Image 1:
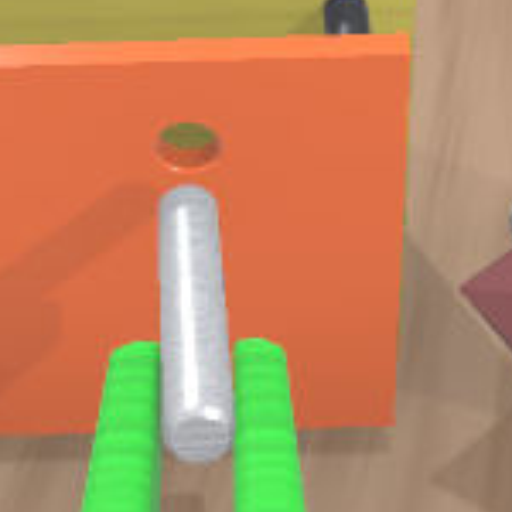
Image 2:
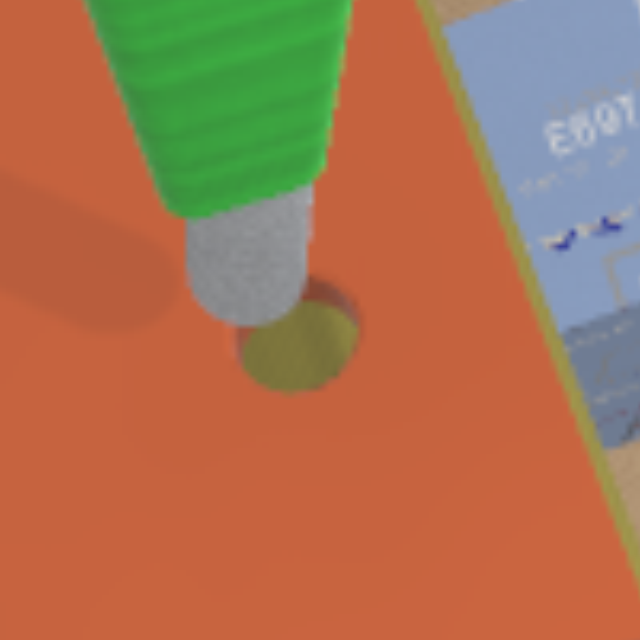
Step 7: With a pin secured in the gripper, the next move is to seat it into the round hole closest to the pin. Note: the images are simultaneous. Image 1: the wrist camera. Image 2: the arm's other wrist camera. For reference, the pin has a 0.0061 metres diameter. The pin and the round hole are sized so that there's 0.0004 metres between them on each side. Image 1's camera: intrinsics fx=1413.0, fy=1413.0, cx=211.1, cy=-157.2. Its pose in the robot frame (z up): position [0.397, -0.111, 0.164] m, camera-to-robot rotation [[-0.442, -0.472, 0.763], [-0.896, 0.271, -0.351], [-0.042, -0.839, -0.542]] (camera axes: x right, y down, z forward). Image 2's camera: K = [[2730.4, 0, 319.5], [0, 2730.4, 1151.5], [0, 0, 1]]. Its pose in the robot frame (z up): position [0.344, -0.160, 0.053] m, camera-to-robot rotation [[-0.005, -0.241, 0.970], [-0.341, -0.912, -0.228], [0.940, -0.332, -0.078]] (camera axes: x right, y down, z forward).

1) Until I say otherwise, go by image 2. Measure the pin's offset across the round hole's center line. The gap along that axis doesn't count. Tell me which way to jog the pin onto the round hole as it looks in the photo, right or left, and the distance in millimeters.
Right, 1.5 millimeters

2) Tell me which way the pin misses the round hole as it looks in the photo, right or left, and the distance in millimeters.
Left, 1.5 millimeters

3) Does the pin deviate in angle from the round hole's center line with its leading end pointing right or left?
Left
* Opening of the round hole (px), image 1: [187, 148]
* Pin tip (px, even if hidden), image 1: [187, 206]
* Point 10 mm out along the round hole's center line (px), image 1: [186, 220]
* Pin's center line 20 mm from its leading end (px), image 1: [194, 342]
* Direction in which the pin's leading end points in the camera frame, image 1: [-0.05, -0.37, 0.93]
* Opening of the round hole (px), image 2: [293, 330]
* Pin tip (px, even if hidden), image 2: [246, 277]
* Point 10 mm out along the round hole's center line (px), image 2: [262, 235]
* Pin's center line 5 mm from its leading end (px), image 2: [248, 226]
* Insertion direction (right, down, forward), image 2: [0.15, 0.19, 0.97]
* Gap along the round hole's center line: 6.8 mm
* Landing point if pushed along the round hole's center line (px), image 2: [268, 340]
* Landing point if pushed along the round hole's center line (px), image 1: [188, 158]

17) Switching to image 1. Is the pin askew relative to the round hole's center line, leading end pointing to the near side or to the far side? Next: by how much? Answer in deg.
11° to the far side
